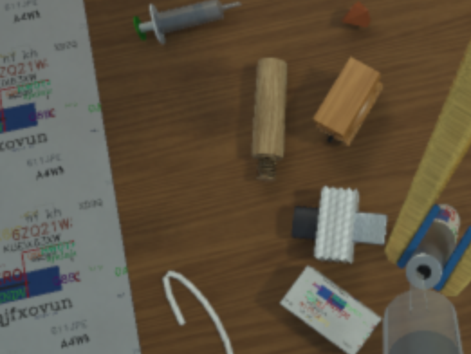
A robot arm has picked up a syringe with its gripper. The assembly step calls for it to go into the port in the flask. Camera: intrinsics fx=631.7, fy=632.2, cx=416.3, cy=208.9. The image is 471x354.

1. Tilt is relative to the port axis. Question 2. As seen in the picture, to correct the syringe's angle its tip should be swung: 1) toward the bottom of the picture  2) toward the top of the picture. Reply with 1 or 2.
1

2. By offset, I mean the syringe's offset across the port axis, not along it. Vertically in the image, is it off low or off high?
High

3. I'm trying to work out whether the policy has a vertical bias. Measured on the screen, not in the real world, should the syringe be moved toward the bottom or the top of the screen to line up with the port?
Bottom

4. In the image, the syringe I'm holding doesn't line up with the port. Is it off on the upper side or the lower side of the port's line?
upper

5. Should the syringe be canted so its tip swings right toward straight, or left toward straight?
Right
